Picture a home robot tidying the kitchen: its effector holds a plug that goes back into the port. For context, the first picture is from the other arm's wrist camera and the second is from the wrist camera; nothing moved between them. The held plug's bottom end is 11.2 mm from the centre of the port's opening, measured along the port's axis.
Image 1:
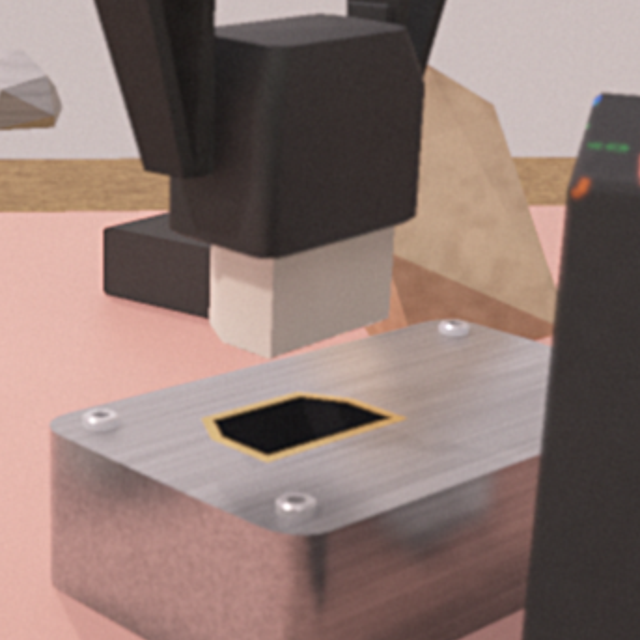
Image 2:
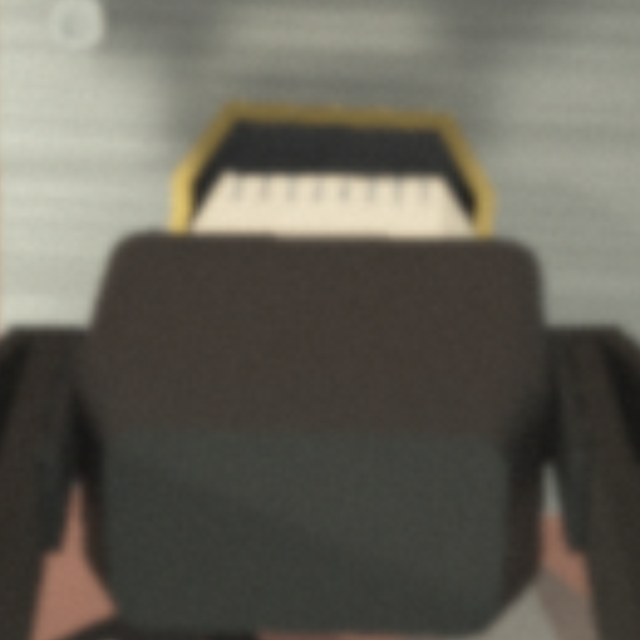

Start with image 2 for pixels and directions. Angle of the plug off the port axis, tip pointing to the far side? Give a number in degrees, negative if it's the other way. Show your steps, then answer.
Tip at (332, 260)
30 mm back along its center line: (307, 508)
If it were straight, that would be at (333, 493)
The difference has a component of 15.9 px to the far side
At about 15.9 px/mm, that's 15.9 / 15.9 = 1.0 mm
Its rear end leans asin(1.0 / 30) = 2° that way, so its tip points to the near side
So: -2

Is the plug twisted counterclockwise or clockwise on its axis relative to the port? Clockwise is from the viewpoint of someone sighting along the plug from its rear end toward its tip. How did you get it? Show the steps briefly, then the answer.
Across its tip, its midline runs from (182, 257) to (484, 263)
Matched to the port, that would run from (182, 249) to (483, 270)
So it's rolled about 3° counterclockwise
So: Counterclockwise

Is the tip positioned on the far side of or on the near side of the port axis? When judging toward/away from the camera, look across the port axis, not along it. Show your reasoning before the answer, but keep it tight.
Image 2: tip at (332, 260), port at (332, 206)
Image 1: tip at (291, 325), port at (294, 421)
Let g be the gap along the axis, d the offset away from image 2's camera, and s the offset to the right in image 2
s ≈ 0.0 mm
In image 2 it looks 3.5 mm out along the axis: 0.4 g + 0.92 d = 3.5
In image 1 it looks 10.8 mm out along the axis: 0.94 g - 0.22 d + 0.25 s = 10.8
Solving: g = 11.2 mm, d = -1.1 mm
So: Near side

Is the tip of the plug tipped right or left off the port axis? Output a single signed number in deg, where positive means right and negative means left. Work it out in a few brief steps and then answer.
Tip at (332, 260)
30 mm back along its center line: (307, 508)
If it were straight, that would be at (333, 493)
The difference has a component of 25.8 px left
At about 18.47 px/mm, that's 25.8 / 18.47 = 1.4 mm
Its rear end leans asin(1.4 / 30) = 3° that way, so its tip points right
So: 3

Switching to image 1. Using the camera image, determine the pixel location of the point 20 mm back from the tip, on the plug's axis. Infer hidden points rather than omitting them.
(298, 149)

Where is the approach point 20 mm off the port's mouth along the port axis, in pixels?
(301, 250)

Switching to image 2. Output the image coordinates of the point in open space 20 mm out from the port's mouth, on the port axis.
(332, 334)

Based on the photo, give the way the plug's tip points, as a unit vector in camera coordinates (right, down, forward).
[0.05, -0.50, 0.87]

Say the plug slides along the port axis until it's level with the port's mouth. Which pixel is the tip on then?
(332, 192)

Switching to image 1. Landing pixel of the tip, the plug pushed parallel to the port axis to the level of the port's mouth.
(287, 419)

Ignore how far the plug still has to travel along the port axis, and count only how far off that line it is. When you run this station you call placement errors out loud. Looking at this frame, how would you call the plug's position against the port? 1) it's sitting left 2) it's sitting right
1

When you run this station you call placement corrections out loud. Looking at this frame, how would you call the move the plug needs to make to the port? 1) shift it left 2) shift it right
2

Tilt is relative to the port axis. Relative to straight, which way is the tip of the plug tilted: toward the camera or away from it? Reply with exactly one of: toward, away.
away

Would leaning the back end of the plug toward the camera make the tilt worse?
Yes
